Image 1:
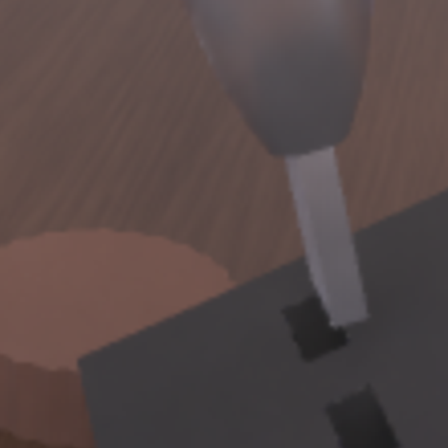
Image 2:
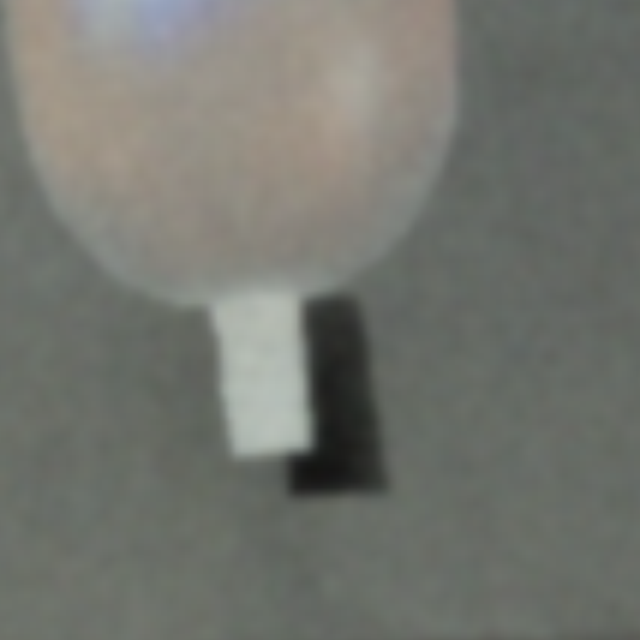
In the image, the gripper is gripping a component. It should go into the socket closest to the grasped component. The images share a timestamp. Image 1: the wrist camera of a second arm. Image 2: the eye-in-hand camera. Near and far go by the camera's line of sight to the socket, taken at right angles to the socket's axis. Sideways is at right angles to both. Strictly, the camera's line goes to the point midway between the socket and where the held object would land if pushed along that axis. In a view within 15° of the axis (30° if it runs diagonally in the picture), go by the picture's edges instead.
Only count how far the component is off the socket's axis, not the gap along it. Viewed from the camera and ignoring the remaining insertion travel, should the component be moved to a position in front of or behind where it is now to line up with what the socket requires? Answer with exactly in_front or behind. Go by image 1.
behind
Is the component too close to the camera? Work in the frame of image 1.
Yes.
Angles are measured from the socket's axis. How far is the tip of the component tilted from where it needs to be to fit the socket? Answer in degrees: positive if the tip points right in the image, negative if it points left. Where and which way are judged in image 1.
-10°
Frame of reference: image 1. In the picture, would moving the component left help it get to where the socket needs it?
Yes
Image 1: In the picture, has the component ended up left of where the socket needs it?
No
